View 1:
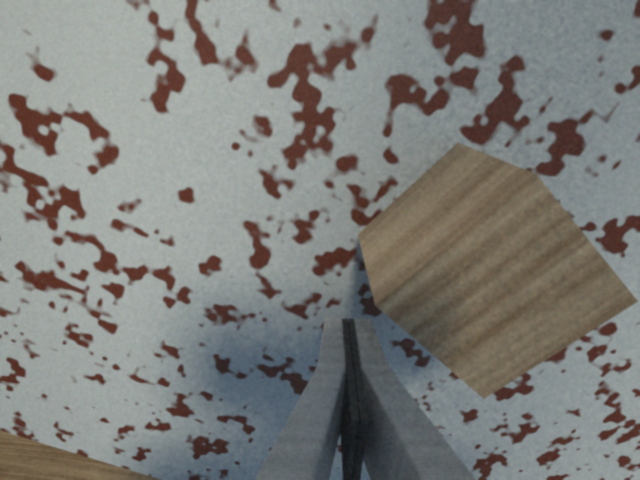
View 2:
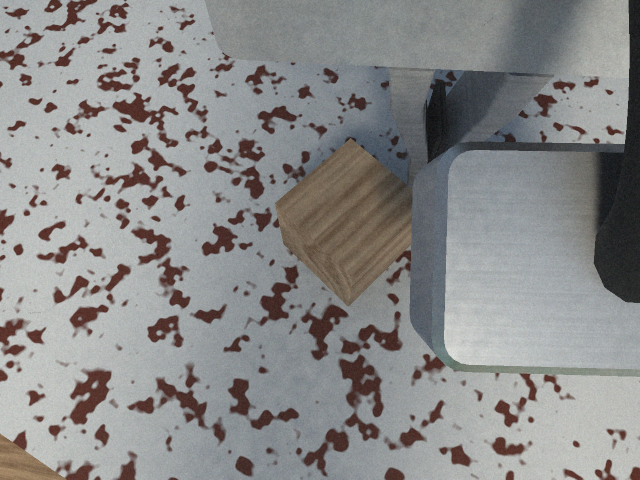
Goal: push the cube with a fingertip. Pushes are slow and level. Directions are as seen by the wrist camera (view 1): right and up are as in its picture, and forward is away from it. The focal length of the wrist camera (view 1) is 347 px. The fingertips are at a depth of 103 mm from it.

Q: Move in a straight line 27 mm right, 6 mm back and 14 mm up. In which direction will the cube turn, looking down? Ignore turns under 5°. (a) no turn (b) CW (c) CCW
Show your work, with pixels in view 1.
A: The push goes from (345, 351) to (443, 306).
In view 1, it goes mostly right.
The center of mass is at (469, 261). Projected to the push's height, it's at (465, 255).
The push's line passes below the center of mass.
Pushing right, below the center of mass, turns it counterclockwise.
Answer: c

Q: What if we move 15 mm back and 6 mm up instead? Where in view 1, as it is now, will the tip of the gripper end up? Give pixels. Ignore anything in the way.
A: (349, 346)

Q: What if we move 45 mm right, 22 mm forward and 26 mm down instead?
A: (465, 403)
